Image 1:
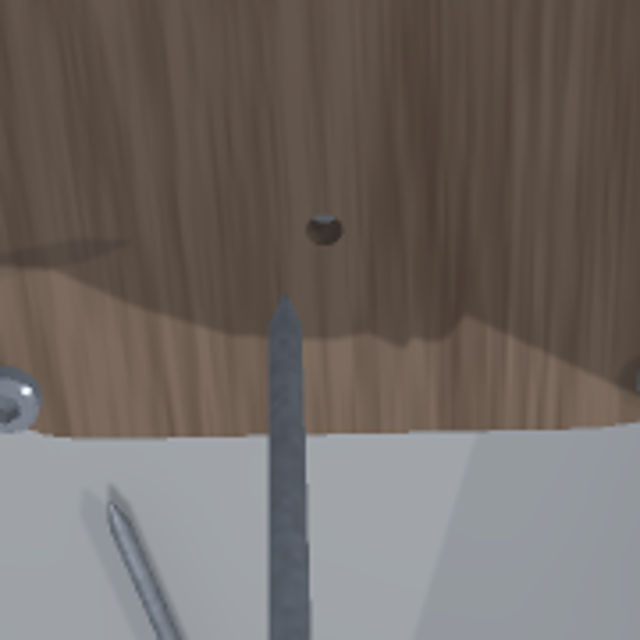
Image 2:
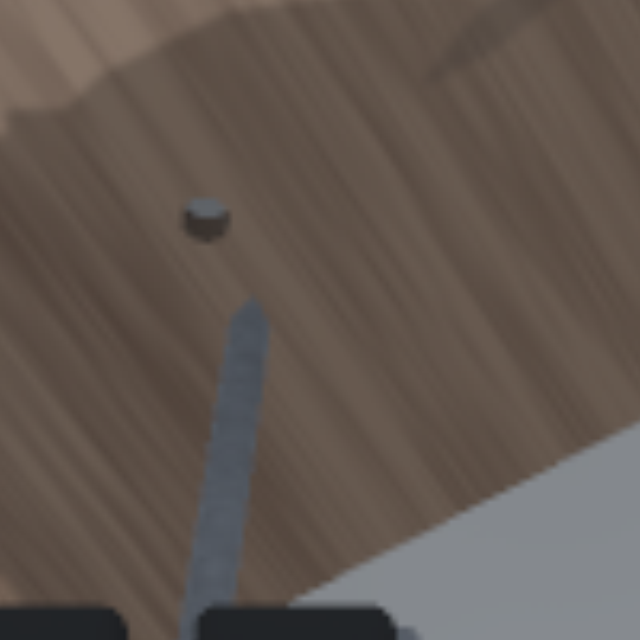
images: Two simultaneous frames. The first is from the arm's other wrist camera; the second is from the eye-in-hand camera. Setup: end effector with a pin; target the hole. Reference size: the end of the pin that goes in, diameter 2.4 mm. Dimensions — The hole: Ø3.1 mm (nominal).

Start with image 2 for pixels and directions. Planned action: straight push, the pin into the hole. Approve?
Not yet. Swing the pin's tail end 3° right, pivoting on its tip. Move the pin 0.003 m left. Then guide it straight in.
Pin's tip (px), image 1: (284, 296)
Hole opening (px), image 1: (324, 230)
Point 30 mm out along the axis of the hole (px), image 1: (320, 504)
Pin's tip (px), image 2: (253, 299)
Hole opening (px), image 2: (205, 219)
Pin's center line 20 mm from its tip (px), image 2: (227, 480)
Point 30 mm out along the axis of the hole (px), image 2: (184, 474)
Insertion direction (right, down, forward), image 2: [0.00, -0.58, 0.81]
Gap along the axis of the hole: 0.011 m
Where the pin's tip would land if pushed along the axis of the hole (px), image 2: (257, 218)
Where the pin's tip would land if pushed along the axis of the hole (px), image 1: (289, 215)
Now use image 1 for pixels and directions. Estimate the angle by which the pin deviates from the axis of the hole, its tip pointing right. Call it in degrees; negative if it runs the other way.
-2
